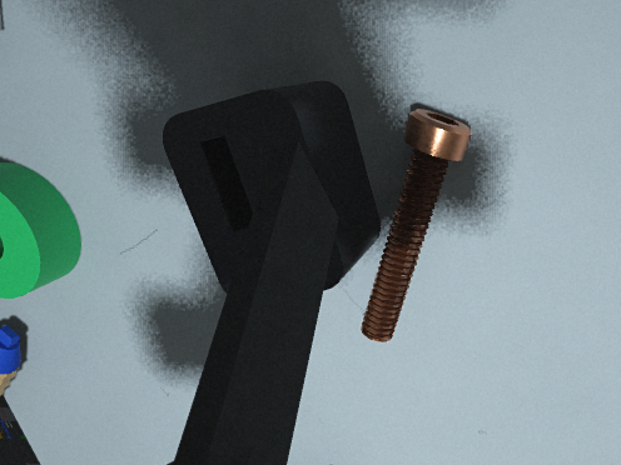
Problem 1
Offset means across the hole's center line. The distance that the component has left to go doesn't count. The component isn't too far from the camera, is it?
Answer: No, it isn't.

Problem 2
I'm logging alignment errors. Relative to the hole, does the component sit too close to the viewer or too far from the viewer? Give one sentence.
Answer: It sits too close to the viewer.

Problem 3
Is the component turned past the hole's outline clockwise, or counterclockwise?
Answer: clockwise

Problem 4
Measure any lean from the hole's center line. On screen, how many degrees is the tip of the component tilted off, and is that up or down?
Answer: 29°, up

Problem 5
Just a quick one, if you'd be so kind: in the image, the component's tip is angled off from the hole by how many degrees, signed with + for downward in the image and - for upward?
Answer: -29°
